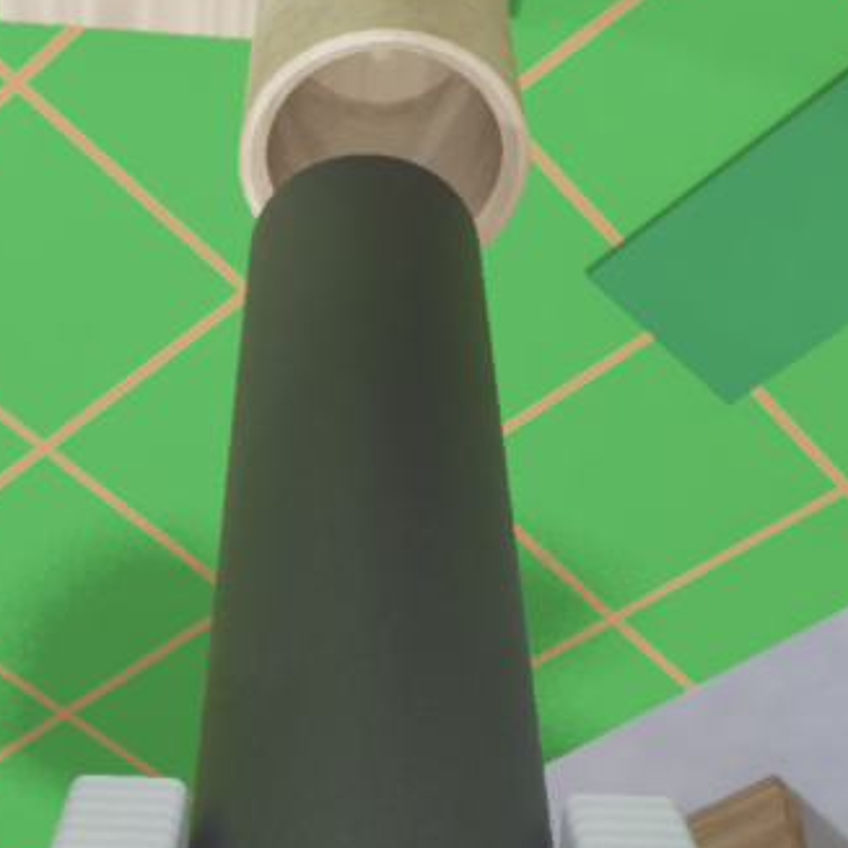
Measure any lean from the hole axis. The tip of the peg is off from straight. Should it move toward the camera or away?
toward
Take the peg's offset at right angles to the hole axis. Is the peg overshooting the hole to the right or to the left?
left
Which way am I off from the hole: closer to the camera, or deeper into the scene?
Deeper into the scene.
